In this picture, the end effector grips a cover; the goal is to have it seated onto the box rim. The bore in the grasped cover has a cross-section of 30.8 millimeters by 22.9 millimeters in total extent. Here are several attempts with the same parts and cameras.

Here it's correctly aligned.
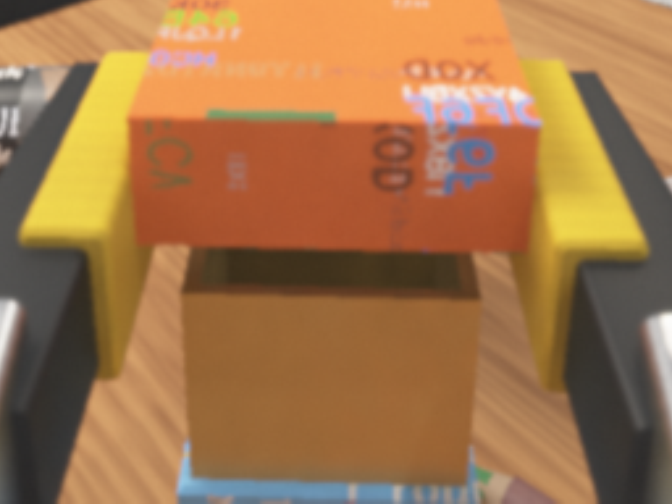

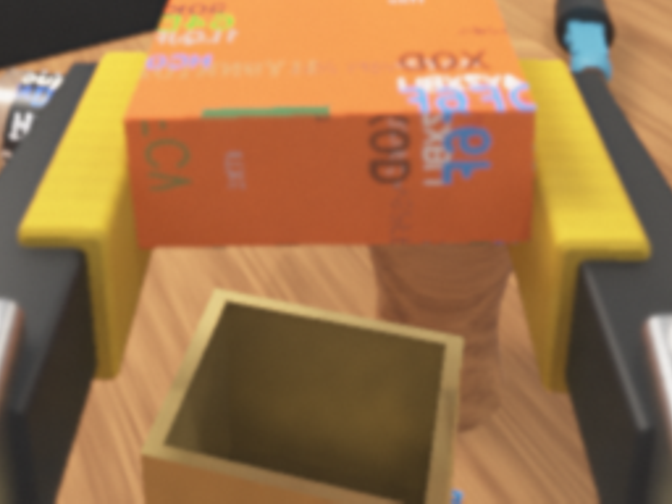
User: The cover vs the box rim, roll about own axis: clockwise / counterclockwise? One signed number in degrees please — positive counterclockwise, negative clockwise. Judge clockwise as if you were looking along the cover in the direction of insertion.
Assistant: 12
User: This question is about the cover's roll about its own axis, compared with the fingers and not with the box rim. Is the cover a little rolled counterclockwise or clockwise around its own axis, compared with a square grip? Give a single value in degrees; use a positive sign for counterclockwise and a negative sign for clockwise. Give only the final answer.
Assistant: 0
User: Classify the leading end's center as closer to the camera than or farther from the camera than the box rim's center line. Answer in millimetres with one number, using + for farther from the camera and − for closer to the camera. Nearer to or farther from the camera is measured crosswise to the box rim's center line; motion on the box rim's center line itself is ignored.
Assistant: 8.8

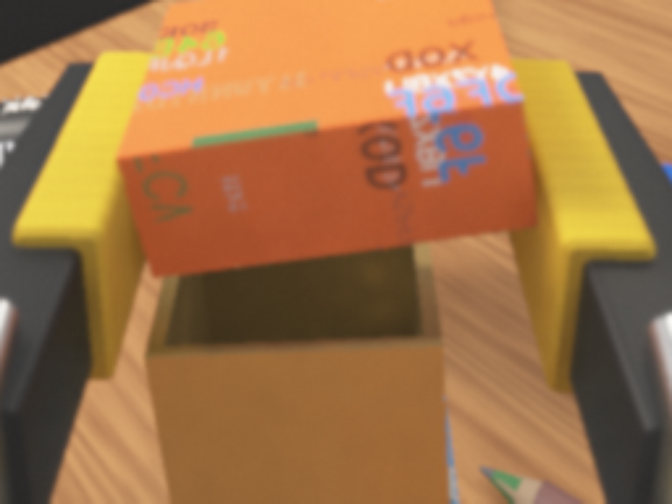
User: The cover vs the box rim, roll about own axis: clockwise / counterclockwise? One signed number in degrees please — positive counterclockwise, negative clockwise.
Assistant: 0
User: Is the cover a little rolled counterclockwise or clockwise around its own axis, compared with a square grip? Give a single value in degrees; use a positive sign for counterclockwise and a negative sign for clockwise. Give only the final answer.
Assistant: 0
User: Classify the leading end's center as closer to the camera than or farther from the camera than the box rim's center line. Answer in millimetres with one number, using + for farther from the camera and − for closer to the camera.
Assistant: 1.3

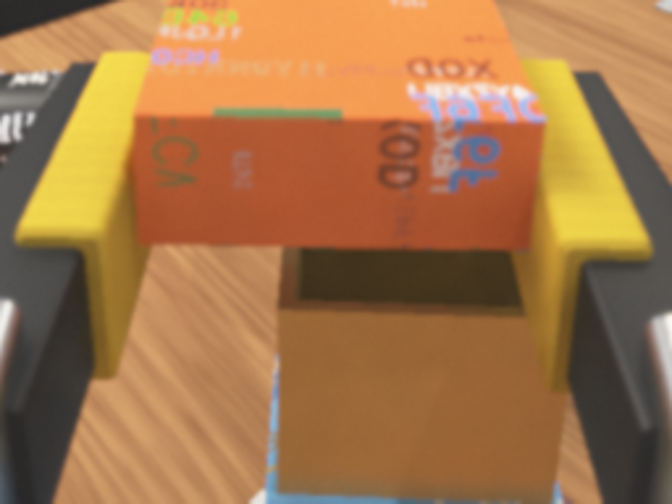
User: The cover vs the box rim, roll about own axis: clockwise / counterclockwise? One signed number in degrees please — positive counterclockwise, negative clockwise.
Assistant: 2
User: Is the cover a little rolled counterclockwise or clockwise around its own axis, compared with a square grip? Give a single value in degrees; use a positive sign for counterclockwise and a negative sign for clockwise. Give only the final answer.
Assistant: 2

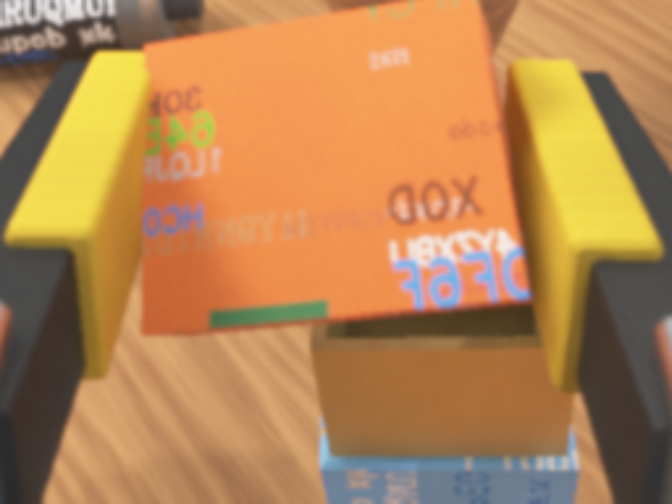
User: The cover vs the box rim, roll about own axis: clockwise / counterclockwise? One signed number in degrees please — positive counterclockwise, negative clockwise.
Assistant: 2
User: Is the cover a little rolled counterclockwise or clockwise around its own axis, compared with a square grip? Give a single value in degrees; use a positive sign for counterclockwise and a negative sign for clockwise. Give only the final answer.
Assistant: 6
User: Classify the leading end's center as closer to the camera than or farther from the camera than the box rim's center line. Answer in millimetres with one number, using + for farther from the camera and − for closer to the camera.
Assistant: -0.4

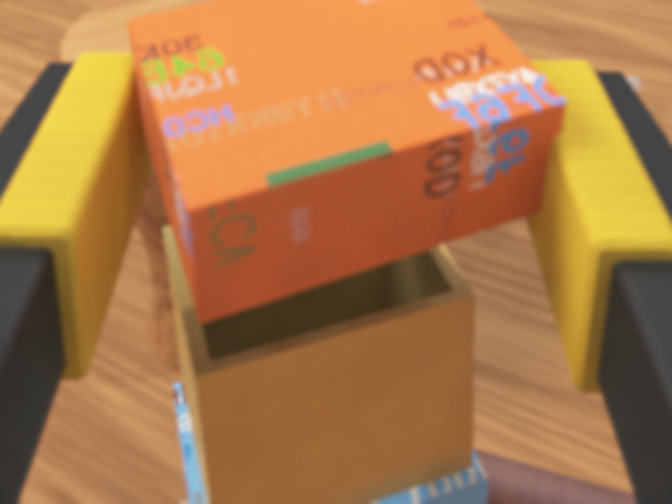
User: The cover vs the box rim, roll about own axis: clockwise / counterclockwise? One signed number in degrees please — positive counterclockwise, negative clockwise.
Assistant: 3
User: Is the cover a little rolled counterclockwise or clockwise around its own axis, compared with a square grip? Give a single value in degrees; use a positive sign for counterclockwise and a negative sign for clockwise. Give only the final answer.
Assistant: 22
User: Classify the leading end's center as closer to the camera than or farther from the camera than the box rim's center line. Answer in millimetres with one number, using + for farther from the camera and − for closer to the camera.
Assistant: 0.4

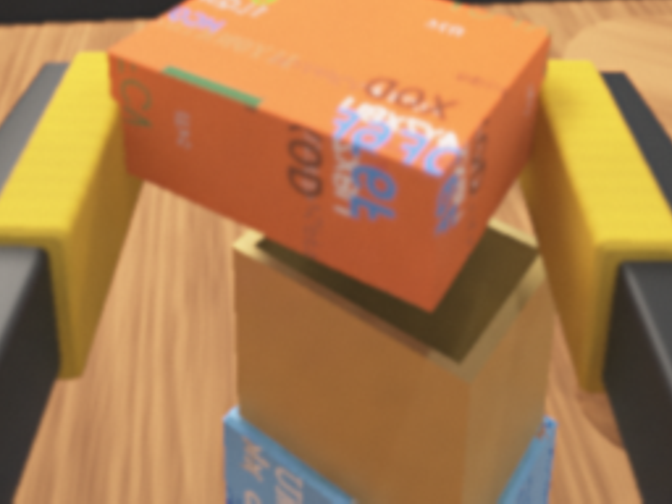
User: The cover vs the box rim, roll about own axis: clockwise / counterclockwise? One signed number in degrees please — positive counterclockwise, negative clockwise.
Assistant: 5
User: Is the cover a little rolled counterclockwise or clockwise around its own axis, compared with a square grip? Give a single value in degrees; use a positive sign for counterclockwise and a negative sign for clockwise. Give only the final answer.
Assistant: -30
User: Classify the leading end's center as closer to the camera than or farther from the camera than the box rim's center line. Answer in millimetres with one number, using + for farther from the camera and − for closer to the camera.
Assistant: -0.7

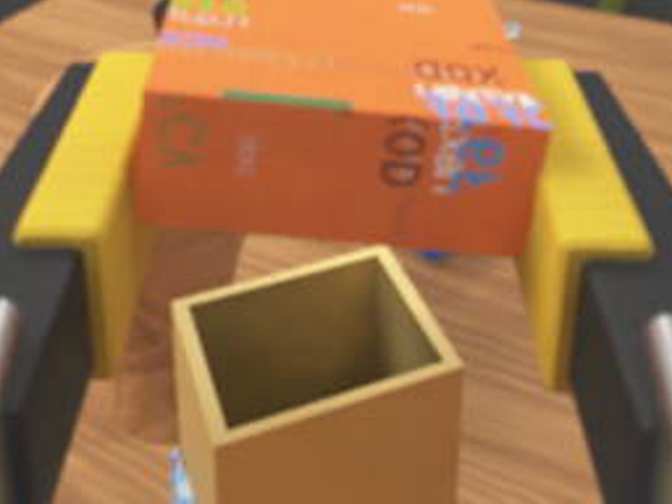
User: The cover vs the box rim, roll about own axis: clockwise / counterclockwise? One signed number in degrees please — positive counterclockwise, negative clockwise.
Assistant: -20
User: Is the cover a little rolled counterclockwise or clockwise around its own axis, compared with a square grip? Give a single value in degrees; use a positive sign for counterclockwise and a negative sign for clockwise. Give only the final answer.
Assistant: 2
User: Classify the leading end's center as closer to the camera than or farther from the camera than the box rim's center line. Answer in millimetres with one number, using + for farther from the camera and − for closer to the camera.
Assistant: -4.9
